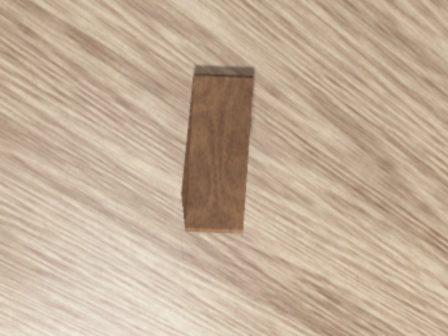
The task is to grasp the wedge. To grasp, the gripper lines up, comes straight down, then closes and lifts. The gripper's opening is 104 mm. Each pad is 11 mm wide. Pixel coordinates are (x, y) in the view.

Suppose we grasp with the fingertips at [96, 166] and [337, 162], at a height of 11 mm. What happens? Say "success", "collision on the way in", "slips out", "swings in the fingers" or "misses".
success
